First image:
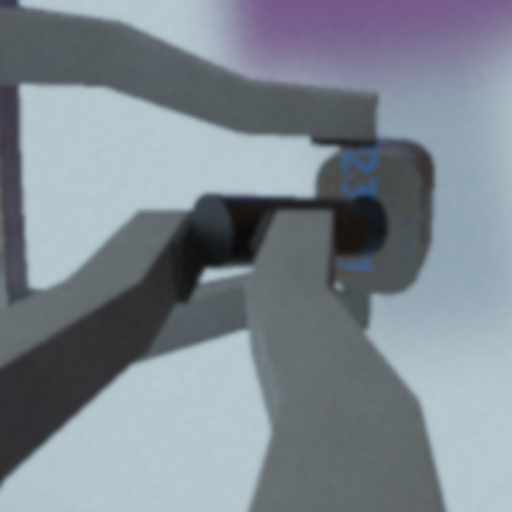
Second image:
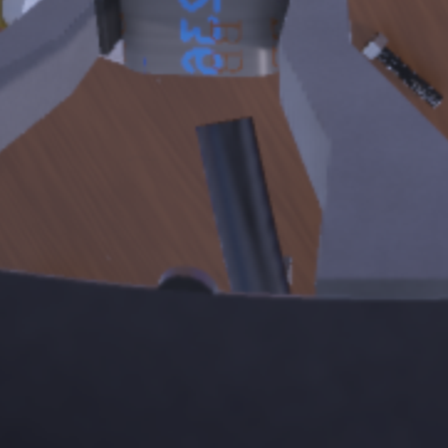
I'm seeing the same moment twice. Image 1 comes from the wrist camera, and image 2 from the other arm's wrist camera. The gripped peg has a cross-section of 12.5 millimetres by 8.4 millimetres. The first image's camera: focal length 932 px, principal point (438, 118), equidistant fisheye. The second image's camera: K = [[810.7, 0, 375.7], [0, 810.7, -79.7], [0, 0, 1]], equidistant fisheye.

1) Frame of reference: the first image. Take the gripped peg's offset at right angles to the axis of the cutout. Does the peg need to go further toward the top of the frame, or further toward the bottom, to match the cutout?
Further toward the bottom
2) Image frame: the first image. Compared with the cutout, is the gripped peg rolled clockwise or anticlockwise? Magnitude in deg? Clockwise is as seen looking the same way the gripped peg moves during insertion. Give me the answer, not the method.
Anticlockwise, 16 deg
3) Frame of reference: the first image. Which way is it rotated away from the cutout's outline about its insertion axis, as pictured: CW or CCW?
CCW
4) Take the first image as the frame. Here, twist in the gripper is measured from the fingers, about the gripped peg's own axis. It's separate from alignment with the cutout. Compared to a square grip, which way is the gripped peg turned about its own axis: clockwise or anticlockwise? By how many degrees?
Anticlockwise, 10 deg
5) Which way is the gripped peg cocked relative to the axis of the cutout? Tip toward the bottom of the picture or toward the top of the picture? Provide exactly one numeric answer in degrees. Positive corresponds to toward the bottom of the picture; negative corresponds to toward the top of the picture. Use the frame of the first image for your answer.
13
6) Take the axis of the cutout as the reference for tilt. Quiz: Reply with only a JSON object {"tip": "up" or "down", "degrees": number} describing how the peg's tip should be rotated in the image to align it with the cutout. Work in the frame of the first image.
{"tip": "up", "degrees": 13}
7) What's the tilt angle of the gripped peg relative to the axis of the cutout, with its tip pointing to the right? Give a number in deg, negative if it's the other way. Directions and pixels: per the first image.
17
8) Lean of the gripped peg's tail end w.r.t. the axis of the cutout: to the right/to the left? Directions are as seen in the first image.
Left
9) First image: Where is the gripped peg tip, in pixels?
(349, 228)
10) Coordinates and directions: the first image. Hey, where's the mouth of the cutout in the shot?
(365, 226)
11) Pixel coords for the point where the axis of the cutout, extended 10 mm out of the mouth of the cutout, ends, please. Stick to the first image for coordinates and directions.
(355, 238)
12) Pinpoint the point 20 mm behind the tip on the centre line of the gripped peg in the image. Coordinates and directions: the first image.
(296, 229)
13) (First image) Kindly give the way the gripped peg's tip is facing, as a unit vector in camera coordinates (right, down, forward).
[0.39, 0.09, 0.92]
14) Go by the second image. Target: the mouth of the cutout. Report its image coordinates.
(206, 57)
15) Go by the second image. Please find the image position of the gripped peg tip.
(223, 121)
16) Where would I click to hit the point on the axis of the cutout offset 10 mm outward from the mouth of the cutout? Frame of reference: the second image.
(208, 104)
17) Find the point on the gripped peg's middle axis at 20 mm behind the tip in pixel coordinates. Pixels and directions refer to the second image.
(244, 219)
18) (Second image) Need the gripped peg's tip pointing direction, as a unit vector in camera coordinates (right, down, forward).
[-0.20, -0.97, 0.17]
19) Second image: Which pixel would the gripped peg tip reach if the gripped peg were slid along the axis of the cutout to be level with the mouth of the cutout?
(221, 58)
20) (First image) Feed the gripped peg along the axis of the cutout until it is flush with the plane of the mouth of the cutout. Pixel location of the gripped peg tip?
(361, 212)
